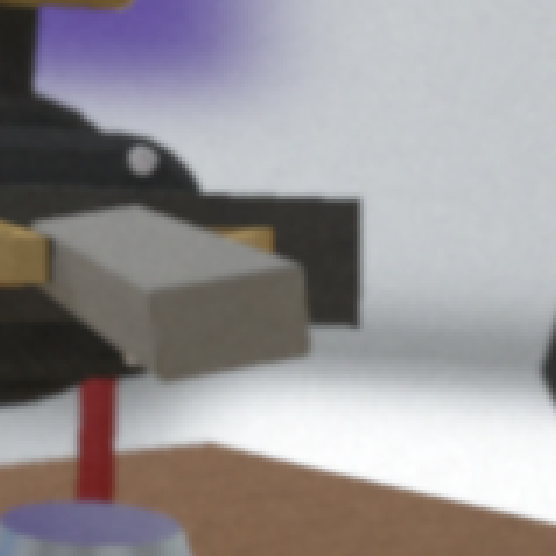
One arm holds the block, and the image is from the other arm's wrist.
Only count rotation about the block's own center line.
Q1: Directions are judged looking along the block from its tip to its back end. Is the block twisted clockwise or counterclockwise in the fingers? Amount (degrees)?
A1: 11° counterclockwise
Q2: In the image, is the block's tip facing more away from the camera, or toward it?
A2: Toward
